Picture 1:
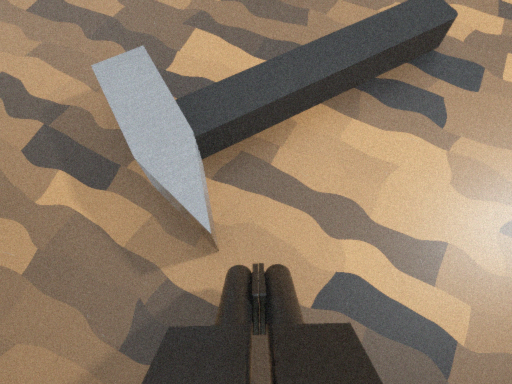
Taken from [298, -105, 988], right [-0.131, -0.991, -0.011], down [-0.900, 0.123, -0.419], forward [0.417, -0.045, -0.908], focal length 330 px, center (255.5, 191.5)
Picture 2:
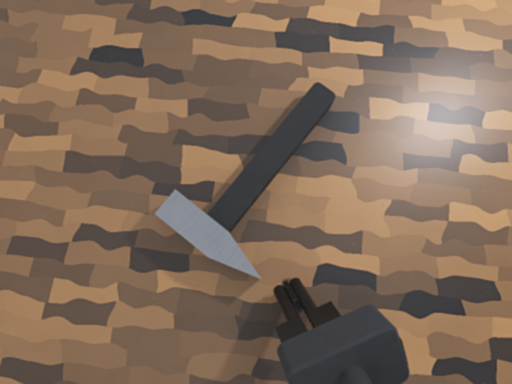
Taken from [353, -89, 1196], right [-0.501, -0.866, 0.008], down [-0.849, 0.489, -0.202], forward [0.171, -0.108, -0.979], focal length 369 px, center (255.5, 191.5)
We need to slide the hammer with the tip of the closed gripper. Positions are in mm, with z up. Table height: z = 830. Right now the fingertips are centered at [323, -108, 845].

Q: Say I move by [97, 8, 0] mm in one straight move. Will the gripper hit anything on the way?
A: Yes
